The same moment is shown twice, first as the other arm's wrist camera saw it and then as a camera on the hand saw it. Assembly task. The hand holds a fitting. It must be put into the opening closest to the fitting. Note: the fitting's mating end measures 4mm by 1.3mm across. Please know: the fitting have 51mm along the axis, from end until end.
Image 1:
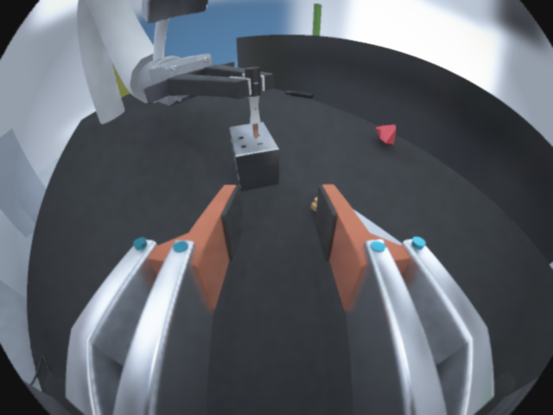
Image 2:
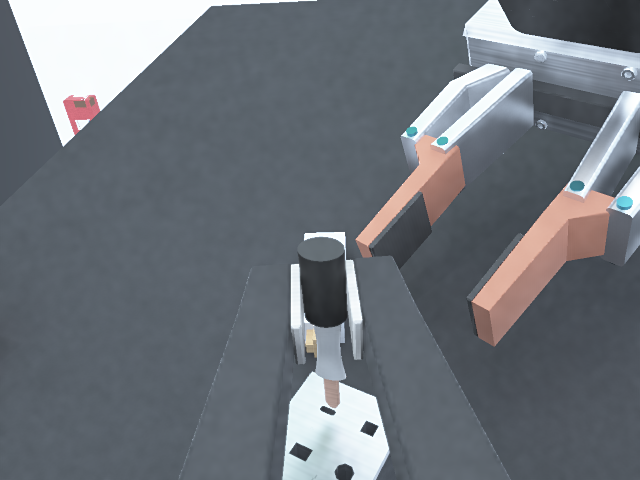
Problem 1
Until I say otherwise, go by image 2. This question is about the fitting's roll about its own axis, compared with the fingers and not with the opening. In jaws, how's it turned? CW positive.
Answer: +20°

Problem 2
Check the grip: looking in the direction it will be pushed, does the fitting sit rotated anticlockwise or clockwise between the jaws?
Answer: It sits rotated clockwise between the jaws.

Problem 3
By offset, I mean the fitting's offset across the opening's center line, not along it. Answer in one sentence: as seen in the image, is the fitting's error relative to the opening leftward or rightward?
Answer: Its error is rightward.

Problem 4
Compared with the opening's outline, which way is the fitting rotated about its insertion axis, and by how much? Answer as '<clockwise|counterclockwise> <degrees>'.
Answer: counterclockwise 12

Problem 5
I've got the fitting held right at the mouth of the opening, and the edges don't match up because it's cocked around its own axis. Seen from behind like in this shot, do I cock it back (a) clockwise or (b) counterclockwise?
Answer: a

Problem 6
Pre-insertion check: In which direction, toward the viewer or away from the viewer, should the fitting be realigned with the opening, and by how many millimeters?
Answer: Away from the viewer, 2.4 mm

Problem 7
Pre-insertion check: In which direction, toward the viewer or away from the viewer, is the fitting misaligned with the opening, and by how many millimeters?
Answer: Toward the viewer, 2.4 mm
